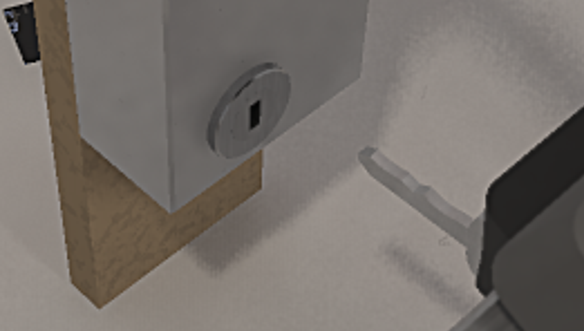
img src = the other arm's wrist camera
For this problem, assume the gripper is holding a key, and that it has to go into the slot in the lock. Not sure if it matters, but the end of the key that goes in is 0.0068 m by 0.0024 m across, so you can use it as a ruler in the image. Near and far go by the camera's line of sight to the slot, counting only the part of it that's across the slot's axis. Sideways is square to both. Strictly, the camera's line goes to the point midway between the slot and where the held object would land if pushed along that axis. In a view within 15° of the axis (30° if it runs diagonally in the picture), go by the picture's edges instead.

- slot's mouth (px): [254, 115]
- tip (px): [362, 152]
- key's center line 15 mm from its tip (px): [421, 196]
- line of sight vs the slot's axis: 62°
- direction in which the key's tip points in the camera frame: [-0.68, -0.53, 0.51]
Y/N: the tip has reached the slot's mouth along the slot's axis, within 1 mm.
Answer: no
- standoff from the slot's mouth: 24.2 mm
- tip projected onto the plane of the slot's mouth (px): [274, 87]
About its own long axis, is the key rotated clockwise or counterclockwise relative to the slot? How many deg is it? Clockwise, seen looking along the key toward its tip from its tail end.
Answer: Hard to tell from this view: probably between 18° clockwise and 13° counterclockwise. A closer look or another angle would help.
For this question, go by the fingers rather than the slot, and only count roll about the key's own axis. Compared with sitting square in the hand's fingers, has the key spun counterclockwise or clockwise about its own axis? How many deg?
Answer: Can't tell exactly from this view: probably between 0° and 30° counterclockwise. I'd look again from closer, or from another side.
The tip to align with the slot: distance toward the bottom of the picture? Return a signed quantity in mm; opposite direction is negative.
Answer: 7.0
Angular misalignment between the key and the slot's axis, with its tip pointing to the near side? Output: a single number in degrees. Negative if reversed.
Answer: 0
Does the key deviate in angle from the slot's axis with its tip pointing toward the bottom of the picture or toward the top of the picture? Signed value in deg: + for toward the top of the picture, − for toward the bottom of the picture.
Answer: 0
